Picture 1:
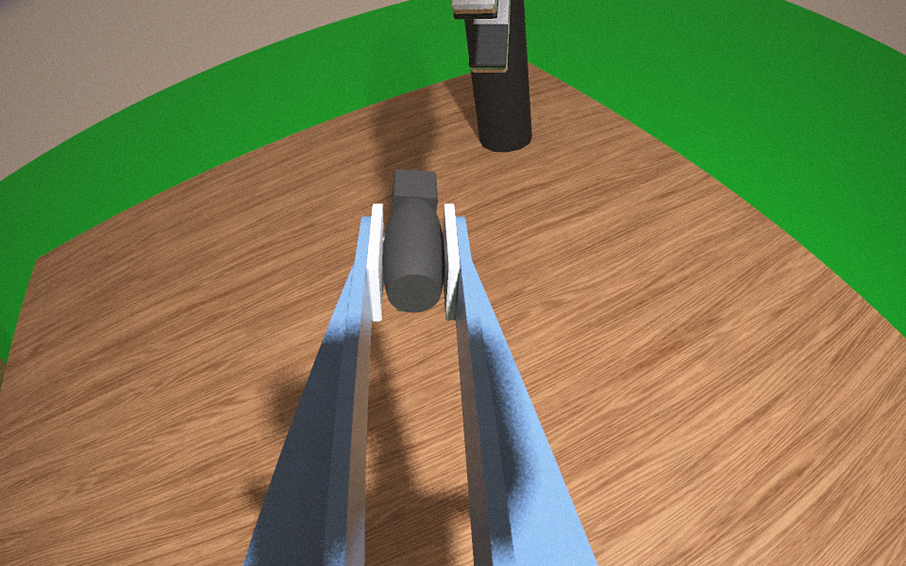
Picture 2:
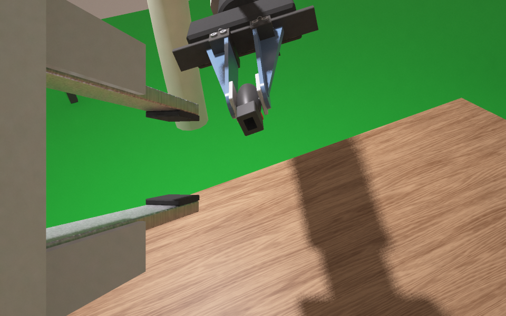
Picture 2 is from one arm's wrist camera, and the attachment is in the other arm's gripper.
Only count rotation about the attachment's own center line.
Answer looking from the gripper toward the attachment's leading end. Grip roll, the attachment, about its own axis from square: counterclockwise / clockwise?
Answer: clockwise
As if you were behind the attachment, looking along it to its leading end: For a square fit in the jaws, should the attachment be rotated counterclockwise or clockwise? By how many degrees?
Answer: counterclockwise, 5°
